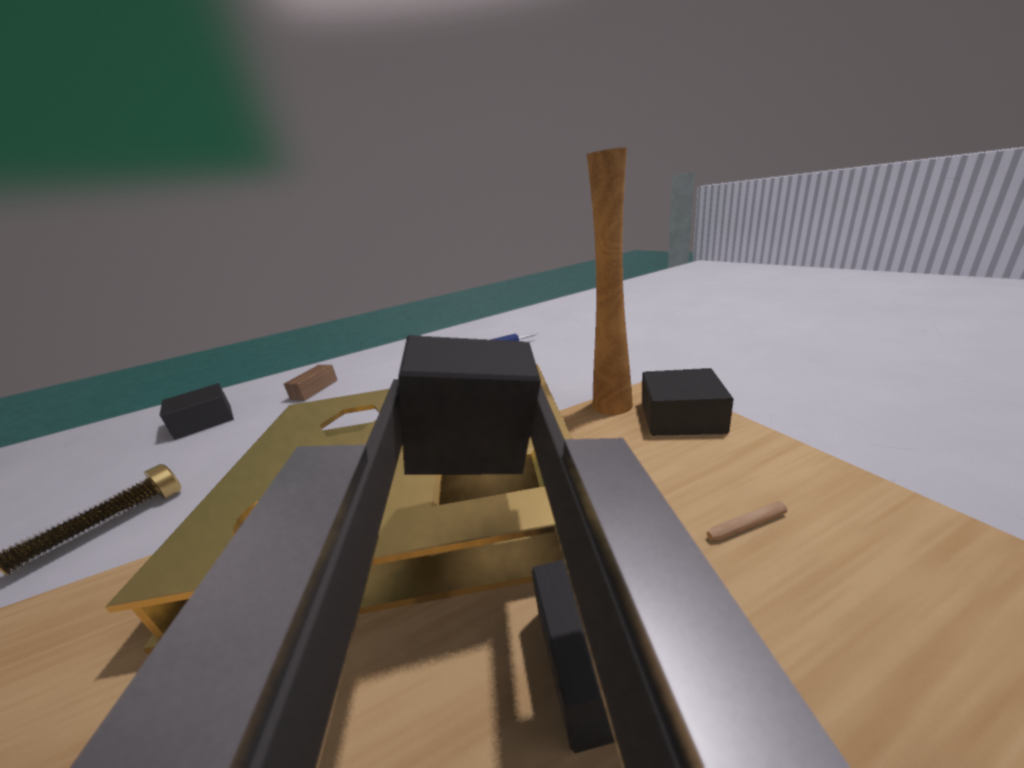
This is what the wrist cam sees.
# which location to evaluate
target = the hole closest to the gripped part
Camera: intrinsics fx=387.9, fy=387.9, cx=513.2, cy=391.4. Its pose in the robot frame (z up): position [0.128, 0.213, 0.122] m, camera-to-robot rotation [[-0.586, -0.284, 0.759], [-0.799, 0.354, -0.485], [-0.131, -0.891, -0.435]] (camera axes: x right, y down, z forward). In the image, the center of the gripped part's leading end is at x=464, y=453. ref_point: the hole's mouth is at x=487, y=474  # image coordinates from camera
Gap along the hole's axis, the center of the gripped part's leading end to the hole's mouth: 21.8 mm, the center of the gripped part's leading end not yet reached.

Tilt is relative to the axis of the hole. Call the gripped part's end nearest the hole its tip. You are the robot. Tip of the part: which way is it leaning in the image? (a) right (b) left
b
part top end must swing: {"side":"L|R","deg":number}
{"side":"L","deg":12}
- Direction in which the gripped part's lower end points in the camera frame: [-0.12, 0.80, 0.58]
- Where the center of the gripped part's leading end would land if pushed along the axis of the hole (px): x=475, y=501
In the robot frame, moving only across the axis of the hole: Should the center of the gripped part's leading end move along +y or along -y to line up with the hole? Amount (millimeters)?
-y, 12 mm
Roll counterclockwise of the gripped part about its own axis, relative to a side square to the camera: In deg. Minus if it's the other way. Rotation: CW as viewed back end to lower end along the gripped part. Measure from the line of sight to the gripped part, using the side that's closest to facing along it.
3
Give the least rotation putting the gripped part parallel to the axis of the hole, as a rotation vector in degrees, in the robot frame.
[-6, 17, 0]
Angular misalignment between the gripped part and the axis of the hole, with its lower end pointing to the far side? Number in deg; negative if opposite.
13
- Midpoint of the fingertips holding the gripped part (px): x=467, y=401
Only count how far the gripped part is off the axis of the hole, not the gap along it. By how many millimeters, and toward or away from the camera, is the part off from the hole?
14 mm toward the camera.
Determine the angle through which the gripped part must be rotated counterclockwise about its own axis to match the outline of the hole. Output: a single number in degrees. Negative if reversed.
0
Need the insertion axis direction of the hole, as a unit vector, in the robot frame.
[0.00, 0.00, -1.00]
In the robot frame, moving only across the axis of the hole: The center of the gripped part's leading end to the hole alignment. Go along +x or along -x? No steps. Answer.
+x
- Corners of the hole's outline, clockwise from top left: x=440, y=466, x=530, y=450, x=539, y=484, x=436, y=502
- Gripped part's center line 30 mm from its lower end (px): x=469, y=382
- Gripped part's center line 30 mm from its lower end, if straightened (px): x=446, y=374
